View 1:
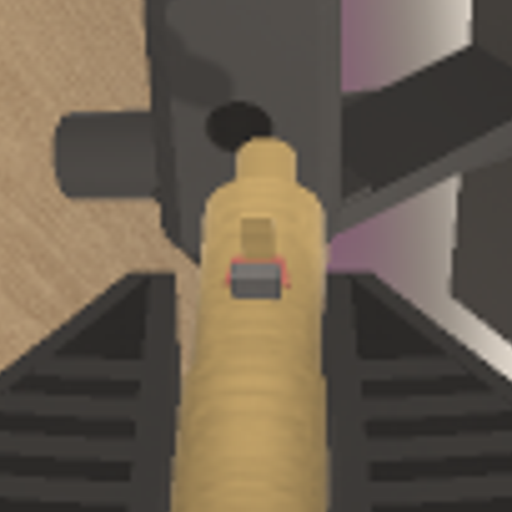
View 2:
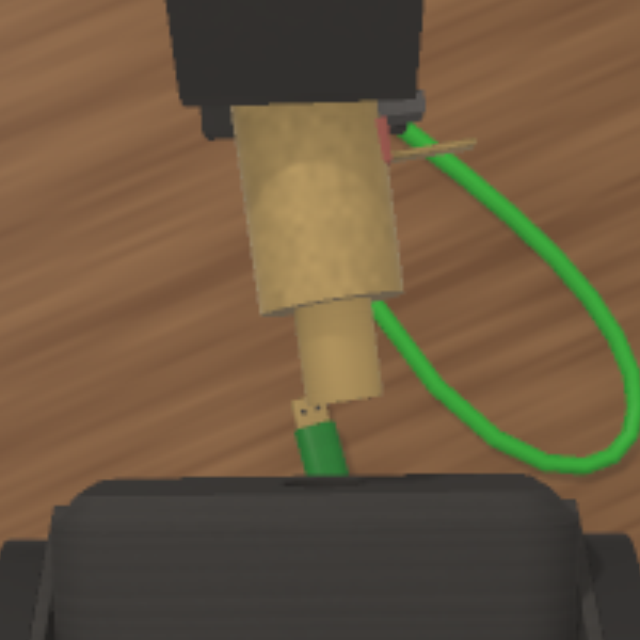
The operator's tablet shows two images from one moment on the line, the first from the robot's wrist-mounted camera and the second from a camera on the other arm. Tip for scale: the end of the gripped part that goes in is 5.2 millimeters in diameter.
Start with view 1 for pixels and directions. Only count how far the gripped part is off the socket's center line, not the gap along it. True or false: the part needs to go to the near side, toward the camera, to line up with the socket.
False

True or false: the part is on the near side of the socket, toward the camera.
True

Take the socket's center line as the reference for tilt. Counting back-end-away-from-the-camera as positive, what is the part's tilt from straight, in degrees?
8 degrees

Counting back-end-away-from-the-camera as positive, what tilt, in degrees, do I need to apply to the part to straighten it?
-8 degrees

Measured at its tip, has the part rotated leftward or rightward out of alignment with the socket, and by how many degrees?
Rightward, 3°

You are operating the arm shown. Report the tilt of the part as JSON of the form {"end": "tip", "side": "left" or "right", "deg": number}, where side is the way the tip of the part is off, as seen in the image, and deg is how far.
{"end": "tip", "side": "right", "deg": 3}

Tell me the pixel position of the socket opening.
(238,128)

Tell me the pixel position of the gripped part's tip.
(266,157)

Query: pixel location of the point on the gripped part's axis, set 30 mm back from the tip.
(250,465)

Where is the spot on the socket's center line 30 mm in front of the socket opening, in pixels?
(235,386)

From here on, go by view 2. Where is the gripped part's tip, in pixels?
(344,401)

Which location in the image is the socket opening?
(324,483)

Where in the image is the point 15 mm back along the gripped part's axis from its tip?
(313,168)

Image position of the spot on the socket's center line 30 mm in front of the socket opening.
(323,15)

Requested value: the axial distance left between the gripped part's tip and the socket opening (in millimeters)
6 mm

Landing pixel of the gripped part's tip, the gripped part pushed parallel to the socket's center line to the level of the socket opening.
(344,486)

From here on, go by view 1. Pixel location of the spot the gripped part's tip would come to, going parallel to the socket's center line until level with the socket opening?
(266,116)
